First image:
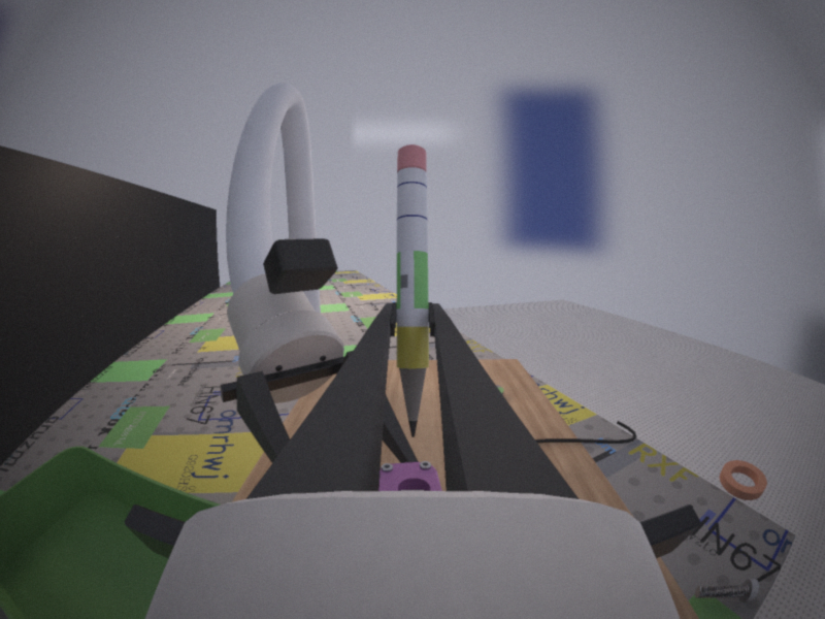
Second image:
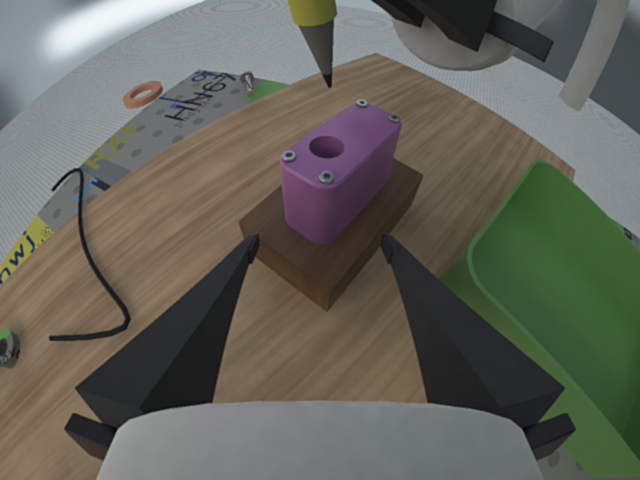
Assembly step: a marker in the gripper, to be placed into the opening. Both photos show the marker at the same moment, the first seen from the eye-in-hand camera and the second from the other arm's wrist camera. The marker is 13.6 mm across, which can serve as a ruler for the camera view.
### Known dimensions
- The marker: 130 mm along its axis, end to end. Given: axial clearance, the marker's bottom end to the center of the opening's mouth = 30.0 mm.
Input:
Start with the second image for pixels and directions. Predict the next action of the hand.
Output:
Tilt the marker's tail end 11° right and 13° farther from the camera, pivoting on its leading end. Move the marker 0.9 mm farther from the camera. Then guide it straight in.
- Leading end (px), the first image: (413, 436)
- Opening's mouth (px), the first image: (414, 488)
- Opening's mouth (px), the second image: (326, 146)
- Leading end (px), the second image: (329, 86)
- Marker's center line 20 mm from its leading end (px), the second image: (320, 42)
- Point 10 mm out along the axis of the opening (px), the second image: (327, 128)
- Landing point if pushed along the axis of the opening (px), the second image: (326, 147)
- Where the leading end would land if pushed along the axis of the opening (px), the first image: (413, 487)
